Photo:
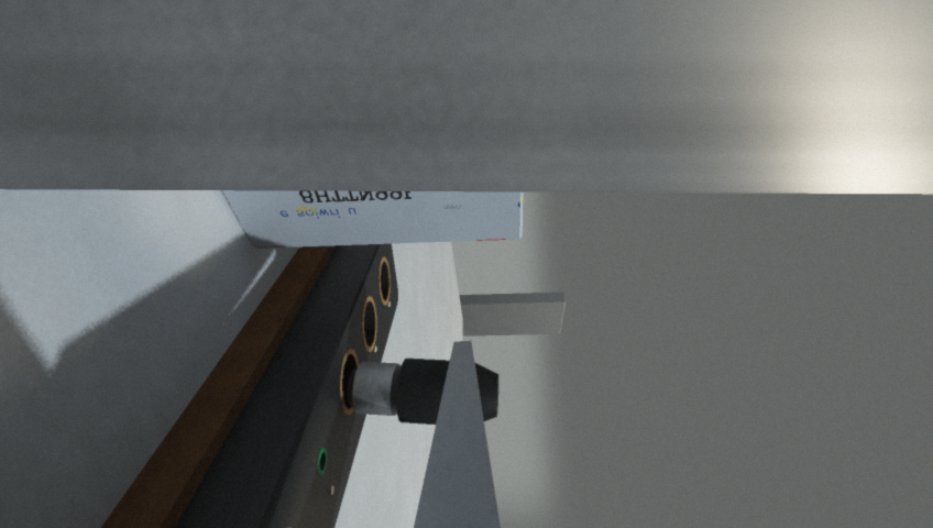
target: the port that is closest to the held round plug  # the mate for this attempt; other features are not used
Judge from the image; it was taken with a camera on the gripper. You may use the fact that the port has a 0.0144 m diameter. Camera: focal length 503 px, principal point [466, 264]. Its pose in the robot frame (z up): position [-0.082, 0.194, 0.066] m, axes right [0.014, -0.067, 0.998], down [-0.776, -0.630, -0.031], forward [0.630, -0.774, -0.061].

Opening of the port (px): [350, 381]
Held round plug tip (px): [353, 386]
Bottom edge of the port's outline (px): [349, 408]
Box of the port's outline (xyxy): [342, 354, 357, 408]
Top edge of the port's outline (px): [351, 354]
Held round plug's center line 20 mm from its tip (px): [426, 391]
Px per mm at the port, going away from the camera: 1.1
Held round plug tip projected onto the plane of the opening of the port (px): [351, 386]
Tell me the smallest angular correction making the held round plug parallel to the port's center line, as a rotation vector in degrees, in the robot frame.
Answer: [0, 4, 0]
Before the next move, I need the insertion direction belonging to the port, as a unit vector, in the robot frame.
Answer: [0.00, 0.00, -1.00]
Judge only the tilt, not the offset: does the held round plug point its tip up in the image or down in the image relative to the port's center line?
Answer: Up
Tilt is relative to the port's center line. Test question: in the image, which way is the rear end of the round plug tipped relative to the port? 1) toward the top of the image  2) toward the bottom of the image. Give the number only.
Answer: 2
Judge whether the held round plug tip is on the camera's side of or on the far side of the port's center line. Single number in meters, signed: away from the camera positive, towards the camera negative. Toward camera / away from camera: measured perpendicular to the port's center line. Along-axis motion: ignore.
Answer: 0.0016
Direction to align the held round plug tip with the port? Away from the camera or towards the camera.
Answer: Towards
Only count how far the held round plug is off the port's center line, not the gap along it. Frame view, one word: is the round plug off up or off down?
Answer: down
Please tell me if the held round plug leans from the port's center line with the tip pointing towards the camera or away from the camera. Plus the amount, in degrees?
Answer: 2° away
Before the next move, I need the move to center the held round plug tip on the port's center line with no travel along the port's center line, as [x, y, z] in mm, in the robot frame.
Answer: [0.7, 2.1, 0.0]
